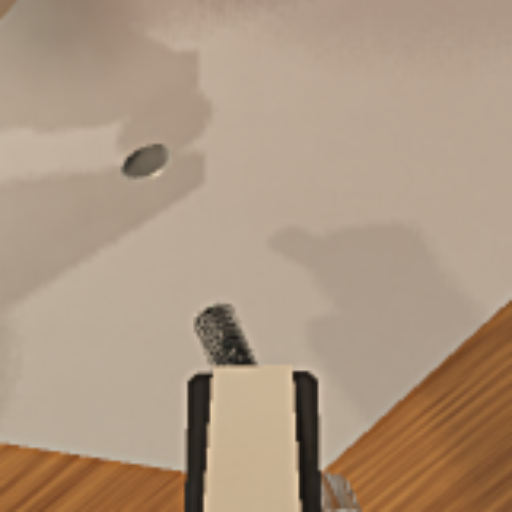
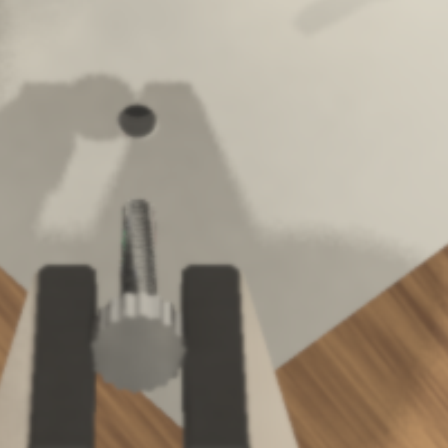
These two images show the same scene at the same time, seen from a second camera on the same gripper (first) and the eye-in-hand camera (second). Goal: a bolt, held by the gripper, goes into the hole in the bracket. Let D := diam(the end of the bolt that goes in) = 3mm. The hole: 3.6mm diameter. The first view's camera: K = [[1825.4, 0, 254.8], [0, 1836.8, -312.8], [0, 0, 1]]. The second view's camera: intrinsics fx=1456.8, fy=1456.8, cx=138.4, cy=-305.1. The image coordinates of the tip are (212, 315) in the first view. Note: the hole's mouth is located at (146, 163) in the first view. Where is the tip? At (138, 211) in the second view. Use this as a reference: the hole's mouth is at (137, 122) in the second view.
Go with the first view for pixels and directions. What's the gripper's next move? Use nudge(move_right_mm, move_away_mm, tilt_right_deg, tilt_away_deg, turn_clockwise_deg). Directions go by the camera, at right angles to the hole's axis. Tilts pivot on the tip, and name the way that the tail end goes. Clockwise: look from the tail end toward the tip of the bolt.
nudge(0.1, 0.0, 0, 0, 0)
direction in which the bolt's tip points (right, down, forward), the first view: [-0.38, -0.59, 0.71]
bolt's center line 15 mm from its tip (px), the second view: (138, 337)
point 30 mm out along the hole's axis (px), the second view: (137, 353)
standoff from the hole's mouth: 13.2 mm
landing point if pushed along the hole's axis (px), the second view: (138, 123)
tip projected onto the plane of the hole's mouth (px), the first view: (146, 164)
